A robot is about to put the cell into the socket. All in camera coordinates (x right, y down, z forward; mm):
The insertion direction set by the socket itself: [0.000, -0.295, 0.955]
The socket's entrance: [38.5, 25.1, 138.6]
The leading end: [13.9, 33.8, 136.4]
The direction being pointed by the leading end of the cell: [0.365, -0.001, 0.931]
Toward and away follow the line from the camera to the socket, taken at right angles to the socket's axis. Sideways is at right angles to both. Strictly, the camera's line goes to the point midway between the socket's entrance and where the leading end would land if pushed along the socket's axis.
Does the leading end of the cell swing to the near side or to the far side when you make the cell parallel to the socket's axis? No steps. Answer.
near side
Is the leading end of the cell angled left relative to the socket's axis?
no
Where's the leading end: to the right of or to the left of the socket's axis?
left
